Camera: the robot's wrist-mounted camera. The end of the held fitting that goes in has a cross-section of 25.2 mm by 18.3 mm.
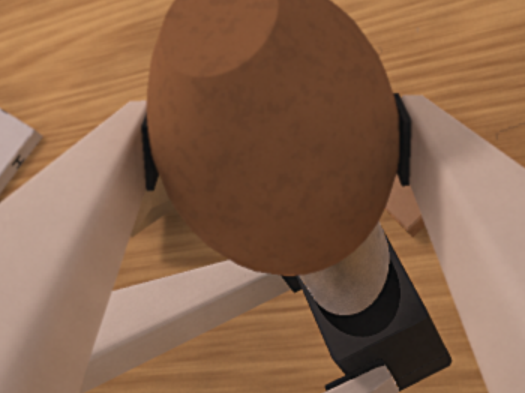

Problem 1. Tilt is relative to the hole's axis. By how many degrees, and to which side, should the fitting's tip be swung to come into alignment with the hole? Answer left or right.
2 degrees, right
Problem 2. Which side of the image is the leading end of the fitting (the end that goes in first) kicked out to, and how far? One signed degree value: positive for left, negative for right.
2°
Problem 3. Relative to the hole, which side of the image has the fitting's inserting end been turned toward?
Left
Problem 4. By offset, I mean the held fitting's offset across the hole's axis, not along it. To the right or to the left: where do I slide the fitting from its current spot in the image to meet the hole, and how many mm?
To the left, 2.9 mm
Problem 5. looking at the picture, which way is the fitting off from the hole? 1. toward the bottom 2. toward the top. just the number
1
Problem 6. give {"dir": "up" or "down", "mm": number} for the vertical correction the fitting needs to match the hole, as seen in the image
{"dir": "up", "mm": 3.3}
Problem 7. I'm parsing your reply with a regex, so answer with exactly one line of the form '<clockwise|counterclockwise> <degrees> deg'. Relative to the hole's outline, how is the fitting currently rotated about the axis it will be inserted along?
clockwise 20 deg
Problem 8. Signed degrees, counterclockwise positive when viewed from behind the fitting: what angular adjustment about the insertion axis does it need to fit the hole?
+20
